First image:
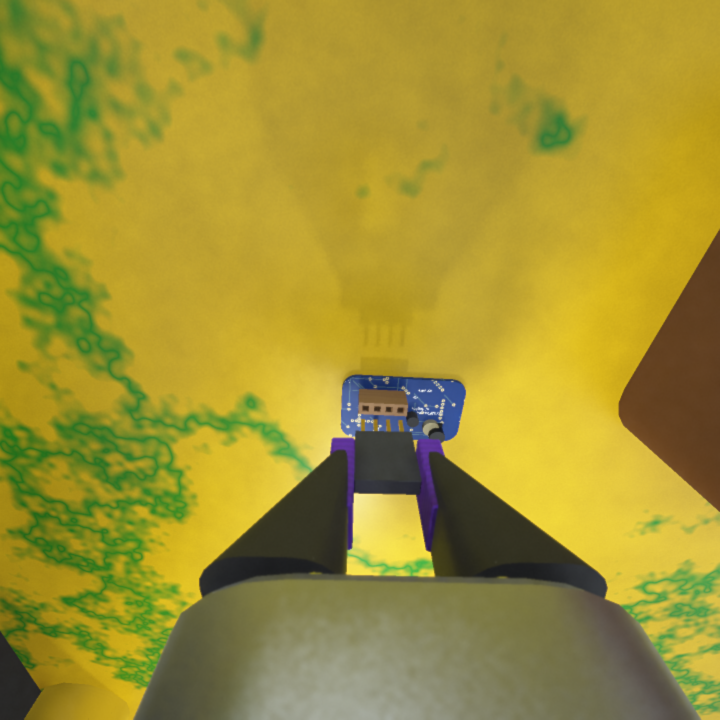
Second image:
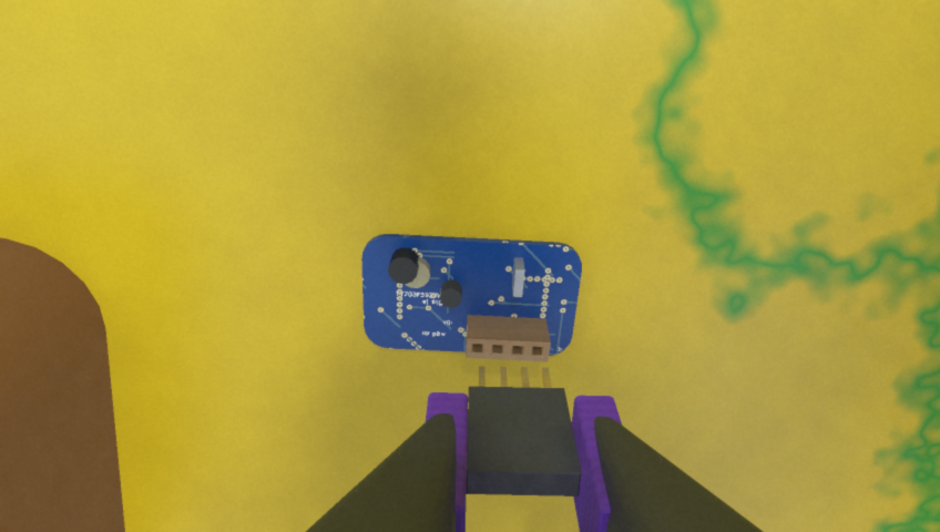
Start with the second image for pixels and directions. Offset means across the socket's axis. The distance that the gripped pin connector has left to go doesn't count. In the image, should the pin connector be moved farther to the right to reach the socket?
No
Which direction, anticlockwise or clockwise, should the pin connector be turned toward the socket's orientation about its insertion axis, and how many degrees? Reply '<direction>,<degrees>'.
clockwise,2
